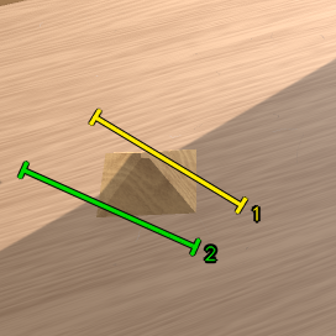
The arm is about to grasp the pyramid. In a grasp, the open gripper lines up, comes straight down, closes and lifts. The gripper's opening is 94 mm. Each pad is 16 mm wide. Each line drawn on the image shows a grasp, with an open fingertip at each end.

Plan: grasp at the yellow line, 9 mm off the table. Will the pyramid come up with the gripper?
No.
